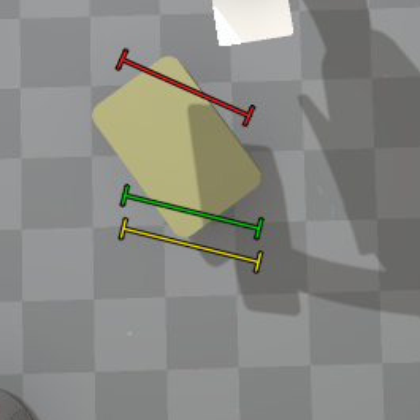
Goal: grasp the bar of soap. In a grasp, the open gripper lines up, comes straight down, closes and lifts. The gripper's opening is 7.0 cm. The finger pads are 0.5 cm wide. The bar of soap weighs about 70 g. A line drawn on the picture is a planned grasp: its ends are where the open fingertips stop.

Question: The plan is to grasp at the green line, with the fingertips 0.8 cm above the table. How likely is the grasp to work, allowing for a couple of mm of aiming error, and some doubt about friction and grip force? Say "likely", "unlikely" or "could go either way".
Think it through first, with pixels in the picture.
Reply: Open fingertips: [124, 195] and [258, 228]
Way in: clear.
The fingers overlap it by 1.4 cm from their tips.
They meet a corner or a slope.
That's too steep for friction to hold.
Answer: unlikely
